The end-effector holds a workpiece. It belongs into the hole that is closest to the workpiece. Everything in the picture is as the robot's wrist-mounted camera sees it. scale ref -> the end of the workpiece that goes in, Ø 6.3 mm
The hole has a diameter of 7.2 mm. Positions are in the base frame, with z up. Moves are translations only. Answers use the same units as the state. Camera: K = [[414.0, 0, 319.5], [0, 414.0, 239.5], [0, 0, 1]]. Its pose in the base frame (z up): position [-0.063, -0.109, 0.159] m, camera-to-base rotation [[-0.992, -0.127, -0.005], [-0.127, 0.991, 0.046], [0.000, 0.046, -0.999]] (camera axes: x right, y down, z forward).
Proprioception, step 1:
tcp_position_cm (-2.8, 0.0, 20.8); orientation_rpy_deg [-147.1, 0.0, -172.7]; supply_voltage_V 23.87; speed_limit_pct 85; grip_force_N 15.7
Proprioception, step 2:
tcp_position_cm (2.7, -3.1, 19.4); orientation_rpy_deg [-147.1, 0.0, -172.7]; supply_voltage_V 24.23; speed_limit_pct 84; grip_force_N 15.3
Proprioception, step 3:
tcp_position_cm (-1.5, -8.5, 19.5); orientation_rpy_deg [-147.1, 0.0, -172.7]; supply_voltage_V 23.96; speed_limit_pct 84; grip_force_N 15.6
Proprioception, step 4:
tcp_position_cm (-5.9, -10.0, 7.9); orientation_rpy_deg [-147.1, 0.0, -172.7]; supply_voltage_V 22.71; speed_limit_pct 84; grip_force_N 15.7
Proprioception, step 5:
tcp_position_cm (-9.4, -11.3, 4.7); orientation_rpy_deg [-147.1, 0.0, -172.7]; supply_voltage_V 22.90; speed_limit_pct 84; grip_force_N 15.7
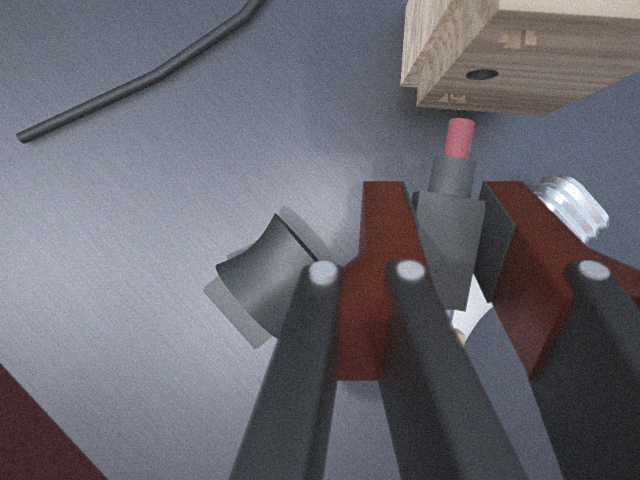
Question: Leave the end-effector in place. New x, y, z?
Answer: (-9.4, -11.3, 4.7)
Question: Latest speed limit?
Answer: 84%
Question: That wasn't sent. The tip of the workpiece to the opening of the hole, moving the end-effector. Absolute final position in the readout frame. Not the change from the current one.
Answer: (-9.7, -12.5, 4.8)
